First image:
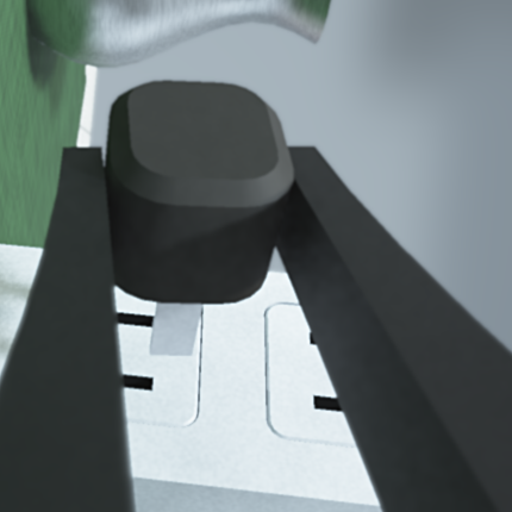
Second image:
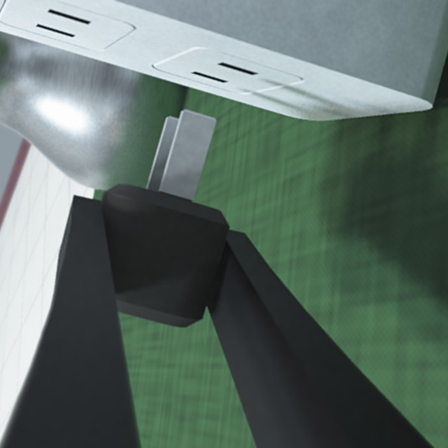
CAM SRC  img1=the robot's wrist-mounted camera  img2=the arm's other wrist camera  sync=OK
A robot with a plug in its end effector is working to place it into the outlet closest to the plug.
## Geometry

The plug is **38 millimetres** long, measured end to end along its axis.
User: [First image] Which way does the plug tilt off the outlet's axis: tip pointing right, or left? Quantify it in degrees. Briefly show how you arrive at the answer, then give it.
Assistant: Tip at [167, 320]
30 mm back along its center line: [192, 174]
If it were straight, that would be at [184, 174]
The difference has a component of 8.4 px right
At about 7.55 px/mm, that's 8.4 / 7.55 = 1.1 mm
Its rear end leans asin(1.1 / 30) = 2° that way, so its tip points left
=> 2 degrees left
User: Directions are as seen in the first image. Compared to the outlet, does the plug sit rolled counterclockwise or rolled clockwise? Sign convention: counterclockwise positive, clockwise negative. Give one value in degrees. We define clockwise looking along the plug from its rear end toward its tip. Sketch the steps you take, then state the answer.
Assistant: Across its tip, its midline runs from [146, 319] to [187, 321]
Matched to the outlet, that would run from [146, 317] to [187, 323]
So it's rolled about 8° counterclockwise
=> 8
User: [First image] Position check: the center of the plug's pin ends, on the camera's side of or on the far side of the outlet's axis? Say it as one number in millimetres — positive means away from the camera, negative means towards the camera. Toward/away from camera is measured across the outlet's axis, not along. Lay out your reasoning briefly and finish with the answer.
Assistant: The first image: tip at [167, 320], outlet at [133, 349]
The second image: tip at [190, 117], outlet at [223, 73]
Let g be the gap along the axis, d the offset away from the first image's camera, and s the offset to the right in the first image
s ≈ 4.9 mm
In the first image it looks 4.9 mm out along the axis: 0.62 g + 0.78 d - 0.02 s = 4.9
In the second image it looks 9.1 mm out along the axis: 0.98 g + 0.2 d - 0.08 s = 9.1
Solving: g = 10.0 mm, d = -1.5 mm
=> -1.5
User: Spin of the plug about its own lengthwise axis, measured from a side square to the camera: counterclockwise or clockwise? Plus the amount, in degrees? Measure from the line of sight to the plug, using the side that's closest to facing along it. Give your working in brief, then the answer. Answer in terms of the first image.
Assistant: Across its tip, its midline runs from [146, 319] to [187, 321]
Square to the camera, that would run from [146, 316] to [187, 324]
So it's rolled about 12° counterclockwise
=> 12 degrees counterclockwise
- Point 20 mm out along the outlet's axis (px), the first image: [140, 265]
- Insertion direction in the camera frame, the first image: [-0.02, 0.74, 0.68]
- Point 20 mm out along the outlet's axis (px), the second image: [197, 174]
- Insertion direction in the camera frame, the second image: [0.23, -0.97, -0.06]
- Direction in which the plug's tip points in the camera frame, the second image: [0.27, -0.96, -0.06]
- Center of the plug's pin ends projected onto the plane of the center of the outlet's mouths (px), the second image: [203, 65]
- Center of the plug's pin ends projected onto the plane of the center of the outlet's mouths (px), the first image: [162, 360]
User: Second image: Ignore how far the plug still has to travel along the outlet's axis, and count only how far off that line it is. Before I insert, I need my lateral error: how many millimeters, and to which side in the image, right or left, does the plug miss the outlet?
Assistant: 3.9 mm, left
